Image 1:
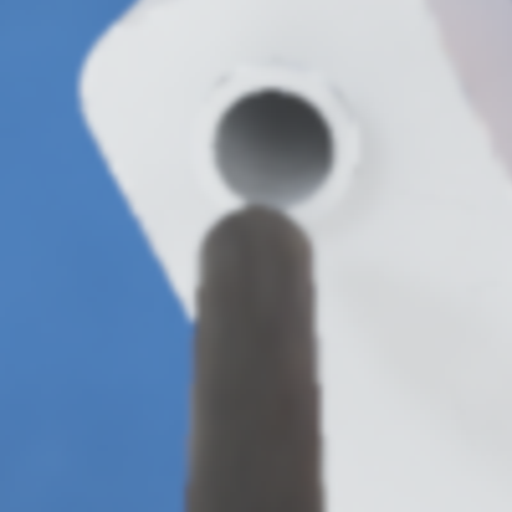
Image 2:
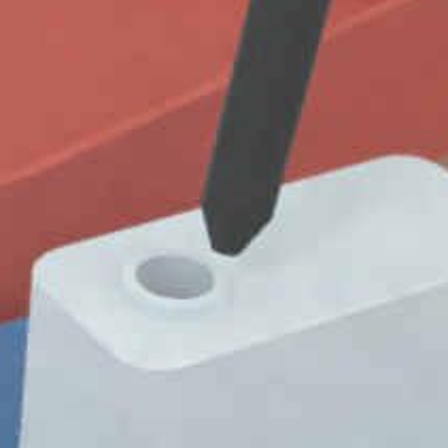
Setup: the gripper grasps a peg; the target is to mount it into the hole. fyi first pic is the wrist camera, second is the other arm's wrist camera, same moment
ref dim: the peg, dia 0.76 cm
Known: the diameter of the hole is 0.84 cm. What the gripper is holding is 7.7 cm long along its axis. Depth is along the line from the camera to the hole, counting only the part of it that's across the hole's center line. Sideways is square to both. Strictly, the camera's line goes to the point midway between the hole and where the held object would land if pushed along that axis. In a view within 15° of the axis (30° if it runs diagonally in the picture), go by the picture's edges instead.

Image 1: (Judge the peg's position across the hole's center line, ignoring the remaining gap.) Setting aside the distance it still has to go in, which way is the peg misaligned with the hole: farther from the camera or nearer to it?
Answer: Farther
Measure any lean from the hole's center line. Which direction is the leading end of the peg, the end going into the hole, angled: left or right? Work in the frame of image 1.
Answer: left
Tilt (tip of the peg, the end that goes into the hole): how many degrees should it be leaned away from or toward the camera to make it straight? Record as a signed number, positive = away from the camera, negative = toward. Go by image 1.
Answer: 3°
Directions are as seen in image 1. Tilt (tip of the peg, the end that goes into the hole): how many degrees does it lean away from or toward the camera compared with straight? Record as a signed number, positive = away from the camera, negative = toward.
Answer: -3°
